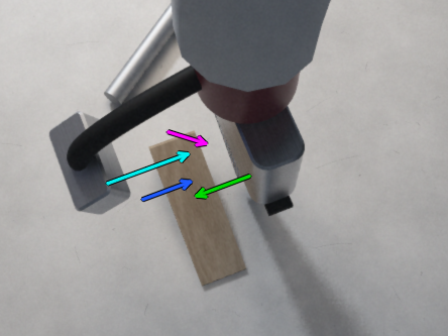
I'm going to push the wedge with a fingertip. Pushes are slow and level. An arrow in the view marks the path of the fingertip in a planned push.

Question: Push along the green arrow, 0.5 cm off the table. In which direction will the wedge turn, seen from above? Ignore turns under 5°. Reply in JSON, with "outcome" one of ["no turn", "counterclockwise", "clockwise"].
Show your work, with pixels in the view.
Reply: The push goes from (249, 176) to (196, 195).
In the view, it goes mostly left.
The center of mass is at (191, 193).
The push's line passes through the center of mass.
Pushing left, through the center of mass, slides it with almost no turn.
Answer: {"outcome": "no turn"}
